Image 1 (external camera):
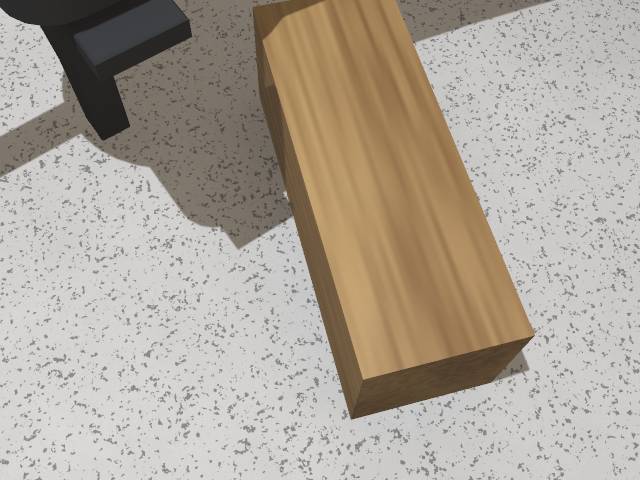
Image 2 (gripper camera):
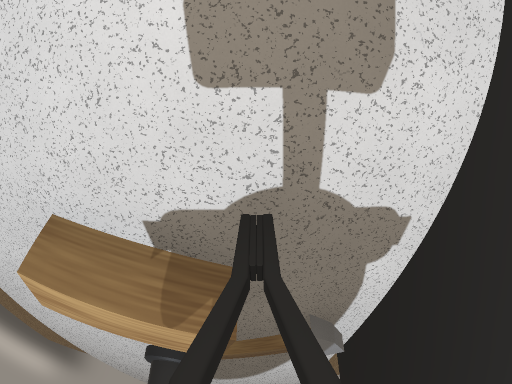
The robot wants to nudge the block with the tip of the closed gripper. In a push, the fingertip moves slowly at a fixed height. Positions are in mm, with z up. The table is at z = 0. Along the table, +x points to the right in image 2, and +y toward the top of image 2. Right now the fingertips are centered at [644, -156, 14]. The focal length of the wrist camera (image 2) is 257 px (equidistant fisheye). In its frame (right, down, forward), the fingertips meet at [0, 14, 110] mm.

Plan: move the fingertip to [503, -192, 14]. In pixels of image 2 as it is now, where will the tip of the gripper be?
[50, 249]

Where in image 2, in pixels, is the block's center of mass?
[129, 293]

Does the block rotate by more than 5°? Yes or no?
Yes

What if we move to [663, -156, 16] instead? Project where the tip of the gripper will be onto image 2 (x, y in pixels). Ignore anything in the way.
[301, 226]

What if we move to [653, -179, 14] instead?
[275, 255]

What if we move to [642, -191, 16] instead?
[252, 270]
